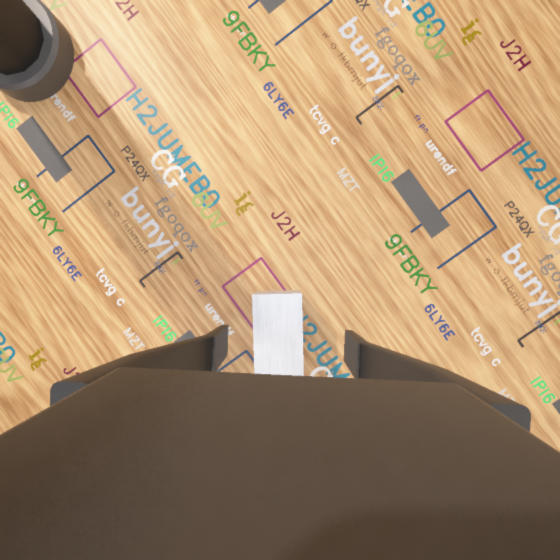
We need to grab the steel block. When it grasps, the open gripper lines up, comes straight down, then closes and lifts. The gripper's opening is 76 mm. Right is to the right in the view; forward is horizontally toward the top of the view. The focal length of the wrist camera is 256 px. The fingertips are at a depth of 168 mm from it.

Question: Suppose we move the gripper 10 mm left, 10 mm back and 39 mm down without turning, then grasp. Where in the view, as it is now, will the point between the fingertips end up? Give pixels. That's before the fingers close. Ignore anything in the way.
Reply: (274, 341)

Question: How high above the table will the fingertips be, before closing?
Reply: 47 mm

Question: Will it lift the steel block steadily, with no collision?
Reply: No
